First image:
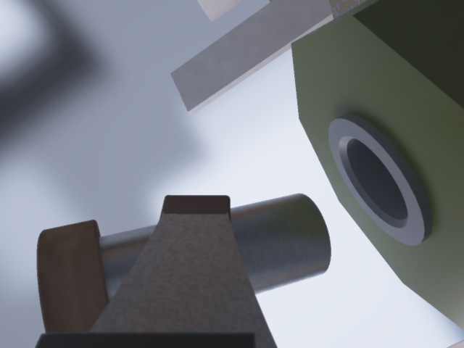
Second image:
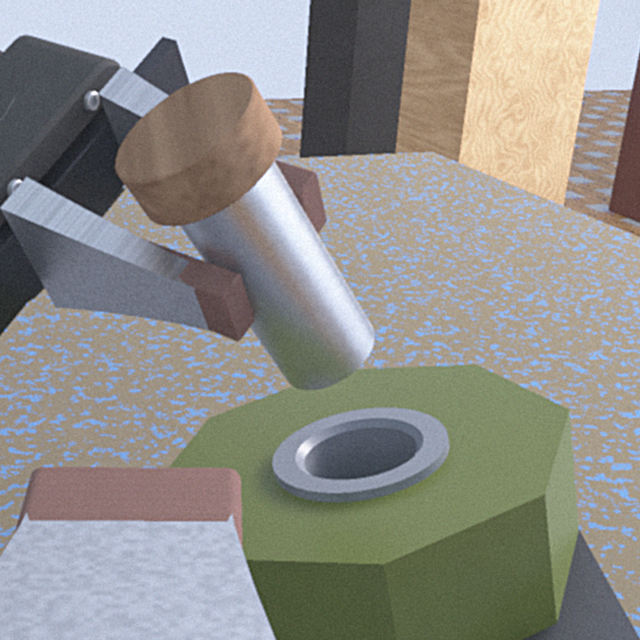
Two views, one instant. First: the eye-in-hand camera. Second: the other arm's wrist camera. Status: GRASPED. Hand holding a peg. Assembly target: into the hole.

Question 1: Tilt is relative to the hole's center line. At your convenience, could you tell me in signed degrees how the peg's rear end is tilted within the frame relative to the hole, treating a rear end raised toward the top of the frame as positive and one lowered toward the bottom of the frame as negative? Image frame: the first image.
+14°
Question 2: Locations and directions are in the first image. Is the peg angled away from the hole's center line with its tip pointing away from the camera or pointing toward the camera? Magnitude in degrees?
Away, 20°
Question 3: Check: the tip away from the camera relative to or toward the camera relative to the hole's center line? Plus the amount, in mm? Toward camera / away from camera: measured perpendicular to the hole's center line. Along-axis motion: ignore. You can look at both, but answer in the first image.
Toward, 3.2 mm
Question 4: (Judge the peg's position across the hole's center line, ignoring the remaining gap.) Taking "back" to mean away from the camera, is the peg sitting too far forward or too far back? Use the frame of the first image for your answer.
too far forward
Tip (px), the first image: (306, 233)
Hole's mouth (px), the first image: (370, 182)
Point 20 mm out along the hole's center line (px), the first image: (320, 211)
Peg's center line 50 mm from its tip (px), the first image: (155, 273)
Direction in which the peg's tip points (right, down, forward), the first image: [0.93, -0.18, 0.32]
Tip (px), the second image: (328, 352)
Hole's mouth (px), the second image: (358, 447)
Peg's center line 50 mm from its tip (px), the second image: (239, 213)
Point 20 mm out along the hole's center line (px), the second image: (347, 383)
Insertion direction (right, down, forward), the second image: [0.20, 0.86, 0.48]
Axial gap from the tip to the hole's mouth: 28.4 mm
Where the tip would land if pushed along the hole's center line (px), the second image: (345, 444)
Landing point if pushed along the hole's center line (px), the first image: (380, 190)
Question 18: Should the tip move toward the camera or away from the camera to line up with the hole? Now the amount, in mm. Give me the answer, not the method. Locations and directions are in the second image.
Toward, 3.5 mm
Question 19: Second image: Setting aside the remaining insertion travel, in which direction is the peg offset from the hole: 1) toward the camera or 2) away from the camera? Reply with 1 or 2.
2
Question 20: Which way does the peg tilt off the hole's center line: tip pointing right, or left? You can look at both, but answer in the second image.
Right
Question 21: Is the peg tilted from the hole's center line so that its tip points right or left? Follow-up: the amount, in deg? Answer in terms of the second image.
Right, 17°
